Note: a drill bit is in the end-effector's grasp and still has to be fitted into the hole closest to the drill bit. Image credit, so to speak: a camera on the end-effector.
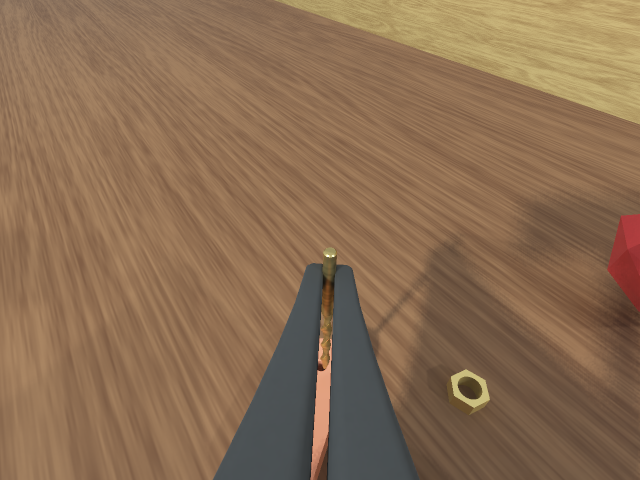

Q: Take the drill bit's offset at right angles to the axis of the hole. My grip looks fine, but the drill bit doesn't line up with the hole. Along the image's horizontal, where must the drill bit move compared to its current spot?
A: To the left of it.
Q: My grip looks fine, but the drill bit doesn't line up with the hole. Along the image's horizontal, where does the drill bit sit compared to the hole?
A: To the right of it.
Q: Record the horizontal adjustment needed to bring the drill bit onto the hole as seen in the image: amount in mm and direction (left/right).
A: 1.2 mm left
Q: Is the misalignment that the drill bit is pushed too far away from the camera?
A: No
